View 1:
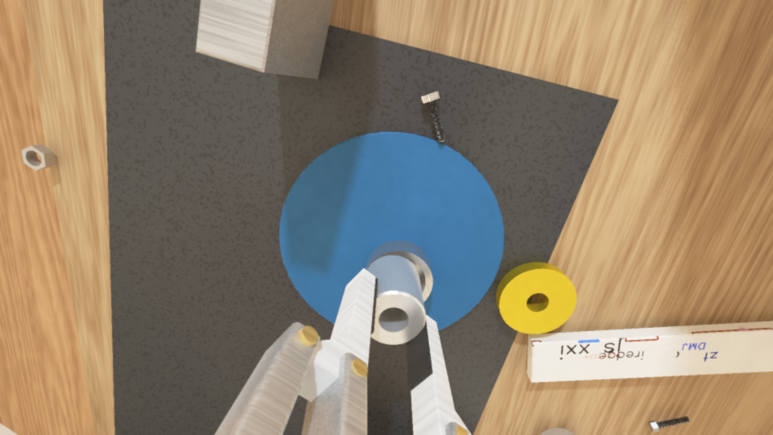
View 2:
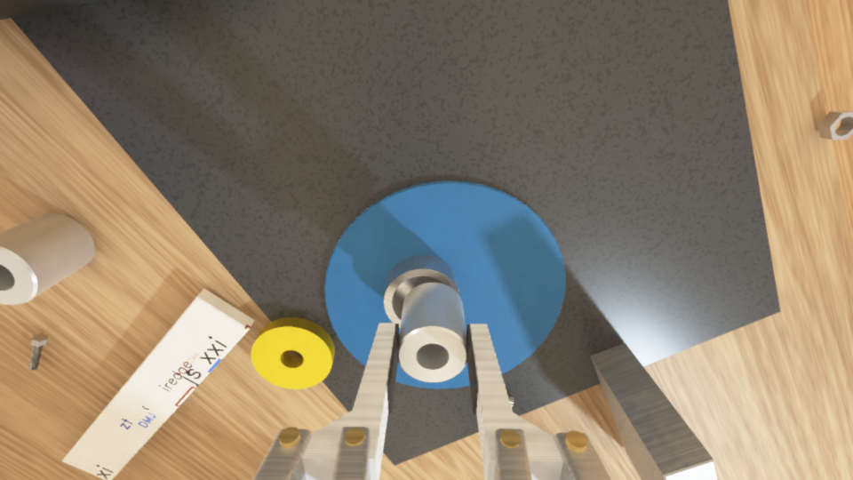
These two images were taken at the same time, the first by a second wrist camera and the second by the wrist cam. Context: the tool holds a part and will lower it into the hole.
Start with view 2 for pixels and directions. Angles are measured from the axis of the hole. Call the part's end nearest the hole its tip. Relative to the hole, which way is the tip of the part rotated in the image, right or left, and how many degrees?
Right, 3.4 degrees
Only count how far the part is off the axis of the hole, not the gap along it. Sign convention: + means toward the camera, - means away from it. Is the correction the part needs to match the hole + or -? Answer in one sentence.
The correction is +.
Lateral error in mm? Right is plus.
4.0 mm
